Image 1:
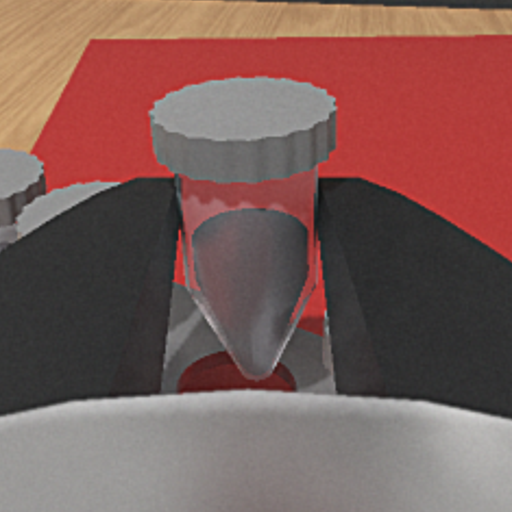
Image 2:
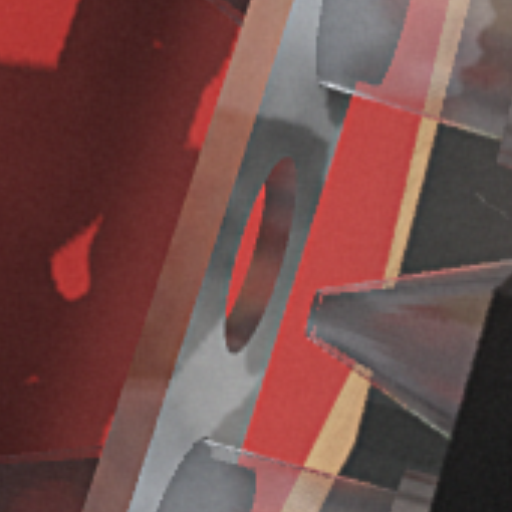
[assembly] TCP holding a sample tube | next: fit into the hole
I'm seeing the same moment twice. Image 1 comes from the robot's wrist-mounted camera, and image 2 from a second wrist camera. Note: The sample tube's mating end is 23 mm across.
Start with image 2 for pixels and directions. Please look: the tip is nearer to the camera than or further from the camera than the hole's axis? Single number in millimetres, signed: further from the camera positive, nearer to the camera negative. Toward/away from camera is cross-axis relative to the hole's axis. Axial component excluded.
-0.9

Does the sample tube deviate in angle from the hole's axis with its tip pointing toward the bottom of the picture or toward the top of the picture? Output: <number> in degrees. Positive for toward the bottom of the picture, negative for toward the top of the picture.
3

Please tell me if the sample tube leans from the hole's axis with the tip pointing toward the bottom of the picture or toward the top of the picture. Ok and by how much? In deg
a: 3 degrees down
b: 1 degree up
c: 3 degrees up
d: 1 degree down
a

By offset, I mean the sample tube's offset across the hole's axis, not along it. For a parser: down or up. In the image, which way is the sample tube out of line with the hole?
down
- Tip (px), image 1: (257, 369)
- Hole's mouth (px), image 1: (236, 389)
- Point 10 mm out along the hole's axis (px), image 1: (236, 348)
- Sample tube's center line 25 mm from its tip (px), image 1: (250, 254)
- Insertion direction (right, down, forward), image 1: [0.00, 0.89, 0.46]
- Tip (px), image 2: (313, 313)
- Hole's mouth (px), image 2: (262, 256)
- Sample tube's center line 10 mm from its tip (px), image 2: (399, 333)
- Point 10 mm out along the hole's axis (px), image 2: (348, 280)
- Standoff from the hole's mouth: 7.4 mm
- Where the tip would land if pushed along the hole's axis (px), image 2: (249, 295)
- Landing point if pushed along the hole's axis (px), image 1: (256, 400)
